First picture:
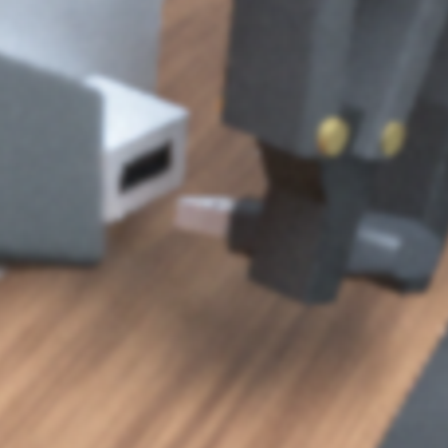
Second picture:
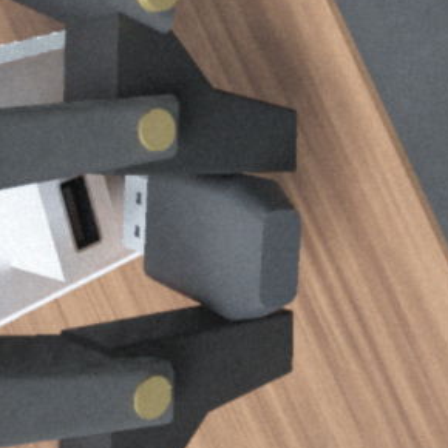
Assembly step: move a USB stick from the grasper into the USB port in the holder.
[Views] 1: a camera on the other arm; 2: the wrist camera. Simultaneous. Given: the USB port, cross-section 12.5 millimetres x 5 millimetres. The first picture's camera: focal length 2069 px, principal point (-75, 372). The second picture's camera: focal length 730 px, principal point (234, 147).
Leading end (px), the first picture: (199, 212)
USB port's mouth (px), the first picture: (145, 167)
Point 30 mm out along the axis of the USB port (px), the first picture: (297, 230)
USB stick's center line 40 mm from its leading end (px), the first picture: (415, 256)
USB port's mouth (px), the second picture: (80, 212)
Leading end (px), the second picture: (135, 209)
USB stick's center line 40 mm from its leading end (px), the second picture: (278, 257)
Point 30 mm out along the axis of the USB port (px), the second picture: (190, 228)
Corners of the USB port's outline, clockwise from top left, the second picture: (58, 183), (83, 174), (101, 240), (77, 250)
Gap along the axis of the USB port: 11.3 mm
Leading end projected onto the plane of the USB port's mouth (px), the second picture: (98, 204)
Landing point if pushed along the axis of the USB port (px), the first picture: (144, 189)
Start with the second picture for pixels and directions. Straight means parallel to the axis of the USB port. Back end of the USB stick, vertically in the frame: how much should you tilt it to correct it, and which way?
5°, up
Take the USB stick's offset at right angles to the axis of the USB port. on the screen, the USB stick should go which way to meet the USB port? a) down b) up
a
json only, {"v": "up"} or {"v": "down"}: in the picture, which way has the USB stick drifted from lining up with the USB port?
{"v": "up"}
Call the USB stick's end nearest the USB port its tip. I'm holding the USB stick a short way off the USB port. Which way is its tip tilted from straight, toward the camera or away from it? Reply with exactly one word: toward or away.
away
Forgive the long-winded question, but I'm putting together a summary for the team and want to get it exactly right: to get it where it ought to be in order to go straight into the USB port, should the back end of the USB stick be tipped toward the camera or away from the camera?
Away
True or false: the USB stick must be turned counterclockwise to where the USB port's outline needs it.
True
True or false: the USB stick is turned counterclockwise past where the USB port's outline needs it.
False
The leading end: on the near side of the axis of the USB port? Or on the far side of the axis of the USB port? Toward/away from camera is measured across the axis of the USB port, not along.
Far side
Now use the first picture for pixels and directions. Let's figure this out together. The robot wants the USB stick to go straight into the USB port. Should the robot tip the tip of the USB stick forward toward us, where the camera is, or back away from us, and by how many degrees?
Forward toward us, 6 degrees.
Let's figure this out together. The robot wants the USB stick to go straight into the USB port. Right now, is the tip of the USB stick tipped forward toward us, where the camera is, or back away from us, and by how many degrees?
Back away from us, 6 degrees.
